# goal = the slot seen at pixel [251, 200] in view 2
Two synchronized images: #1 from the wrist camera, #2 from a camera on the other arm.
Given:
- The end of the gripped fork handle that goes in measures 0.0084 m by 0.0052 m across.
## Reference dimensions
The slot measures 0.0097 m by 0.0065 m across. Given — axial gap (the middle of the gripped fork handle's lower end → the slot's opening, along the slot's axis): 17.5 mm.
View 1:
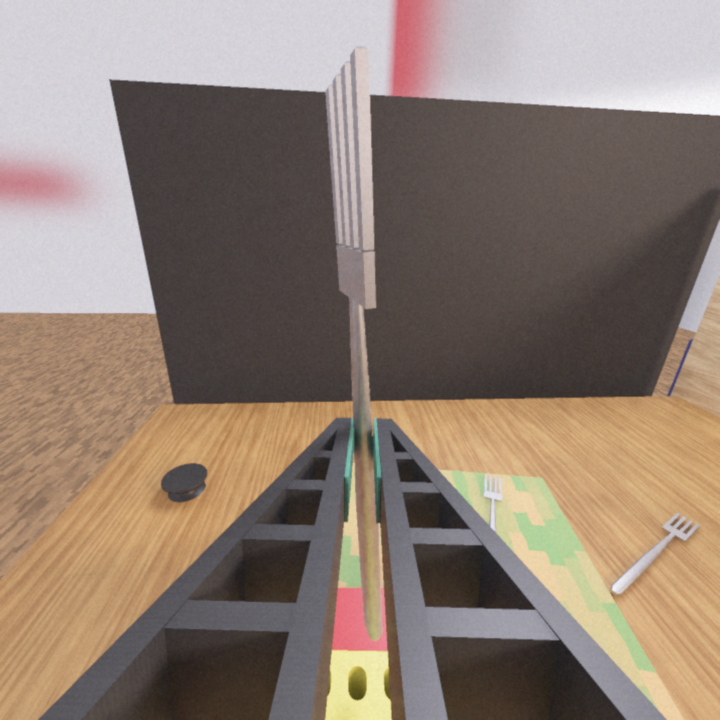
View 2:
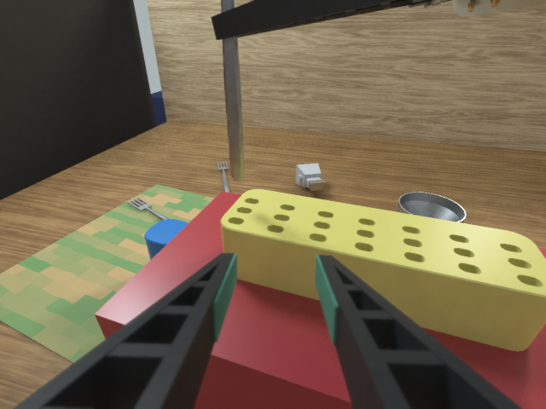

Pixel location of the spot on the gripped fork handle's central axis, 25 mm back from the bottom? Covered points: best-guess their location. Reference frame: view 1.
[370, 585]
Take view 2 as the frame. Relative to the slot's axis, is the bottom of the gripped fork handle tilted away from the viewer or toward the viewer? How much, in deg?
4° away
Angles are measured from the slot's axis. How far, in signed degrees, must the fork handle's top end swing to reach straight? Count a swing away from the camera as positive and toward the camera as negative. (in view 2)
+4°
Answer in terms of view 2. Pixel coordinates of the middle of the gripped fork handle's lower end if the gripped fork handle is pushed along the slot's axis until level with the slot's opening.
[239, 204]
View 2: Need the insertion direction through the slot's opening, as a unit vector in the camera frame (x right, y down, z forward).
[-0.01, 0.86, 0.51]
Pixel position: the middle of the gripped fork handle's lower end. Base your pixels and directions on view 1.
[373, 632]
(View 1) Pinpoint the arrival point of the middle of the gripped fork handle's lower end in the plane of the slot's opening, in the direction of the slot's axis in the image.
[371, 663]
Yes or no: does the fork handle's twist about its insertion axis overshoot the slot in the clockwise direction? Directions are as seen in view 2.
No
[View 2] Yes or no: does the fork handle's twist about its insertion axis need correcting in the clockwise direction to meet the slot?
Yes
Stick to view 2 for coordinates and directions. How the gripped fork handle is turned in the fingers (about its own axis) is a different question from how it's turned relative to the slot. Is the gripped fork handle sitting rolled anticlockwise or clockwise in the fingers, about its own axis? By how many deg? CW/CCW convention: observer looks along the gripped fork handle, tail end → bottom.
19° anticlockwise
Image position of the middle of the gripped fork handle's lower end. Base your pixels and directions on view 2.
[238, 180]
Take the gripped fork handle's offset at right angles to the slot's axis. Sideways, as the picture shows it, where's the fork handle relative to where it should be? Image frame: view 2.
Too far left
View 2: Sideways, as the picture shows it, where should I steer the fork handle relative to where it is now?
Further right
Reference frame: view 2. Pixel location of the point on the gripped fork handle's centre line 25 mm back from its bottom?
[235, 141]
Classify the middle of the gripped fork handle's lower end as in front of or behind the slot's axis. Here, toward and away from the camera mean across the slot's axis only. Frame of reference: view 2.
In front
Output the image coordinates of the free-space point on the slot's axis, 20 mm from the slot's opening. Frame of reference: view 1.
[396, 647]
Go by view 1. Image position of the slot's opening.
[393, 683]
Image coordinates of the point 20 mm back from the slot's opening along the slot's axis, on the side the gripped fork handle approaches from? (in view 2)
[251, 173]
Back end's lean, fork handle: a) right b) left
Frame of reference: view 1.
b
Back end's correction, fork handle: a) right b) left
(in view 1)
a
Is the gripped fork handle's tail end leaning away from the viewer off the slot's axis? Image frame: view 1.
No
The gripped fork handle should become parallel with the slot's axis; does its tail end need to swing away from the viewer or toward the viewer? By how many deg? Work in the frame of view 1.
2° away
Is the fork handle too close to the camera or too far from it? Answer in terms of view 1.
Too far
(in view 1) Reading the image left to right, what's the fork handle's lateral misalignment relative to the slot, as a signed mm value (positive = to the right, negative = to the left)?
-8.1 mm
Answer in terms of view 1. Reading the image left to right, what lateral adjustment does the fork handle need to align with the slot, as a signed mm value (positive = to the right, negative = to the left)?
+8.1 mm
